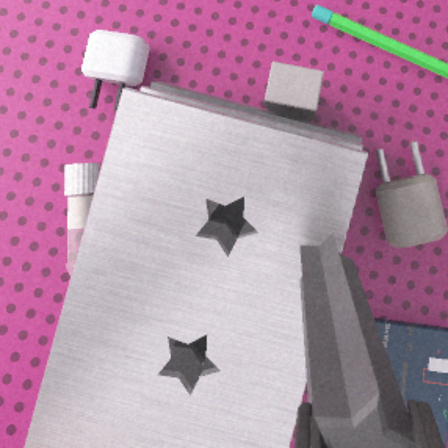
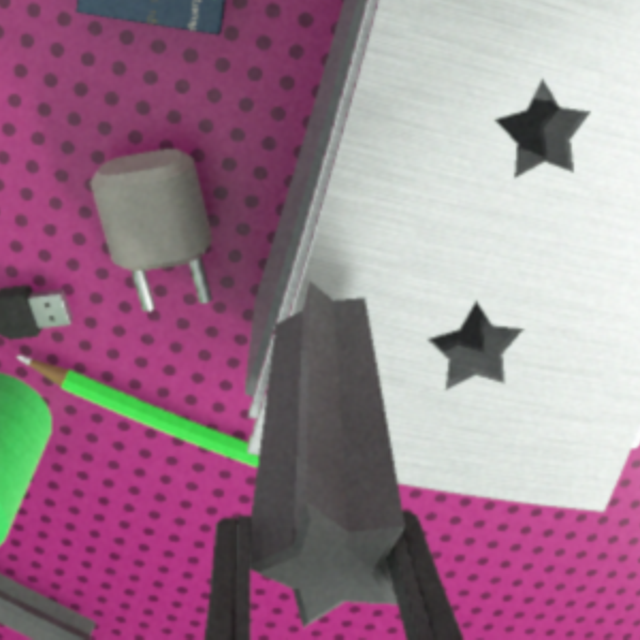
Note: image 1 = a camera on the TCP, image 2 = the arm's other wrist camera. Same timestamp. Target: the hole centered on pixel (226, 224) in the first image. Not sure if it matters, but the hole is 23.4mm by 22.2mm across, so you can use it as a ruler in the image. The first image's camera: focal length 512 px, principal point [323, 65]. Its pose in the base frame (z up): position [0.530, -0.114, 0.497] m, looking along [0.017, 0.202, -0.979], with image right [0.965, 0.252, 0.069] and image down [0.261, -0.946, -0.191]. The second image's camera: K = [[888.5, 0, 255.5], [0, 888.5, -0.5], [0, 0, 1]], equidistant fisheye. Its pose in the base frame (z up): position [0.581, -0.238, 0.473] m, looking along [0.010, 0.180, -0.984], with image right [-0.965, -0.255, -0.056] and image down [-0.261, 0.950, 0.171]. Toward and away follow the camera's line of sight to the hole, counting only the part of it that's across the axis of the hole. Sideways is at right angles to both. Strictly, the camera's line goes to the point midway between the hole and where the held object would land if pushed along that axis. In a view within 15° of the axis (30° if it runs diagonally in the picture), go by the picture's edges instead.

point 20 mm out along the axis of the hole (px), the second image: [497, 383]
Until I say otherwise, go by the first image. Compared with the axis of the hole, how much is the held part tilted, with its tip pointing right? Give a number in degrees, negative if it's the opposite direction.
-3
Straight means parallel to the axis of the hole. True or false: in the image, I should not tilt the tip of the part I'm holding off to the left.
True
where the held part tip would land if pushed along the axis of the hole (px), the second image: [322, 311]
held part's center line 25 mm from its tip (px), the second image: [326, 367]
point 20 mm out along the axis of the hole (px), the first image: [216, 242]
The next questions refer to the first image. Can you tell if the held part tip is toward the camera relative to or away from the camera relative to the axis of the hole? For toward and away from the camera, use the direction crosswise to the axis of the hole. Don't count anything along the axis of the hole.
away
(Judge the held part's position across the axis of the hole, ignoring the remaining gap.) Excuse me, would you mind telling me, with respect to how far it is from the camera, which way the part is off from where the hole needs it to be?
Too far from the camera
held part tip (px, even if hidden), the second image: [324, 322]
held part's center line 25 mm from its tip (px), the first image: [329, 290]
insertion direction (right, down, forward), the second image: [0.01, 0.01, 1.00]
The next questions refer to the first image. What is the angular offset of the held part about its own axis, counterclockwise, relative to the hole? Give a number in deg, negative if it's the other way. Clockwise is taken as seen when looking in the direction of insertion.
15
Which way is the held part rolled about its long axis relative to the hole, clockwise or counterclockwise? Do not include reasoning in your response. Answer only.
counterclockwise
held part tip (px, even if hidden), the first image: [323, 260]
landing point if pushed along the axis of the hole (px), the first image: [323, 252]
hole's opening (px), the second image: [475, 349]
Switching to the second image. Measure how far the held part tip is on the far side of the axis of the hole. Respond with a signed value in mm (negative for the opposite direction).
-24.0
